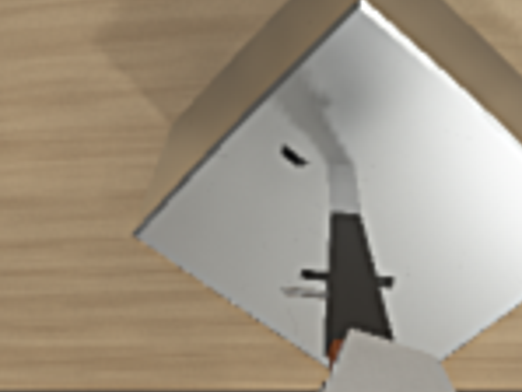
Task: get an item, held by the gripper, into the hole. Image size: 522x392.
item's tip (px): [340, 167]
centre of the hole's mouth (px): [292, 157]
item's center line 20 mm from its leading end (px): [348, 242]
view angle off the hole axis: 30.0°
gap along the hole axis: 0 mm
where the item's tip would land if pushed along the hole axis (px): [340, 166]
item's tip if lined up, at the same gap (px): [292, 158]
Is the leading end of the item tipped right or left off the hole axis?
left
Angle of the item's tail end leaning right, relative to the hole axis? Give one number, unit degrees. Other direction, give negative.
+5.0
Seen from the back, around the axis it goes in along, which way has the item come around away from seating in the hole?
Counterclockwise
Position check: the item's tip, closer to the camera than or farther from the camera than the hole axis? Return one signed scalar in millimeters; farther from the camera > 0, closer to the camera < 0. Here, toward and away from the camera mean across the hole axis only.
+1
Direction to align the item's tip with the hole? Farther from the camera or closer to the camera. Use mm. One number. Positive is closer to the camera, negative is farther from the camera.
+1
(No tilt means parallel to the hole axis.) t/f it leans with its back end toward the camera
false
